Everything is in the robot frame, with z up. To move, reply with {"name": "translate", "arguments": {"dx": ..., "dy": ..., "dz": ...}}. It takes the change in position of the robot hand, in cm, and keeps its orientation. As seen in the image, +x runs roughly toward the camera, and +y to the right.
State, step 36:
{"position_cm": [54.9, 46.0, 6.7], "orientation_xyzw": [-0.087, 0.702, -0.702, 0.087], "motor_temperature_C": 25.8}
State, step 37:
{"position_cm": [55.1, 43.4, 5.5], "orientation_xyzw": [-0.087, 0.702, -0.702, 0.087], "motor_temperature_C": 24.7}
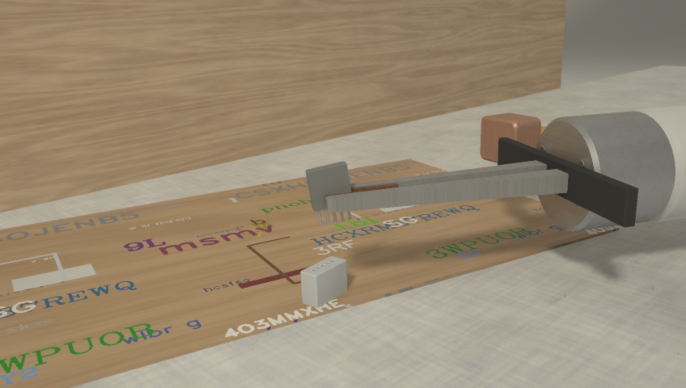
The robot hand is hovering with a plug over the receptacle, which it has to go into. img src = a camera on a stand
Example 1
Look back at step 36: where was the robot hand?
[54.9, 46.0, 6.7]
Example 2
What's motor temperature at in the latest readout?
24.7 C
